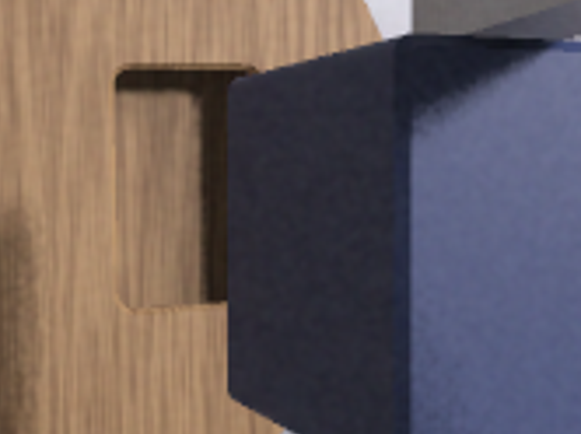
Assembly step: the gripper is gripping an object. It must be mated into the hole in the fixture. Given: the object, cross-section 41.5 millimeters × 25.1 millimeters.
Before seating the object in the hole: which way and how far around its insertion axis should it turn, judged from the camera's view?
counterclockwise 2°

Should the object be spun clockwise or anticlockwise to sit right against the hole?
anticlockwise

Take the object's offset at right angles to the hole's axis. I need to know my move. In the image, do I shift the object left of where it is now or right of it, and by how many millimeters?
Right of it, 2.0 mm

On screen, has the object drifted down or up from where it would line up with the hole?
Down
